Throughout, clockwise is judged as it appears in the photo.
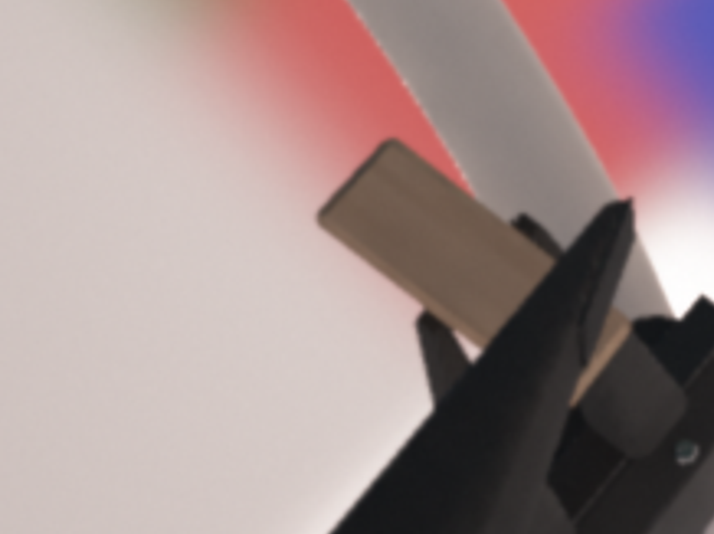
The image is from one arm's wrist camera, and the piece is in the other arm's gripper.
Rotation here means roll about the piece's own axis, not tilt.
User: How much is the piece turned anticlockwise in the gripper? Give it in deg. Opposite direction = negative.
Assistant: 4.2
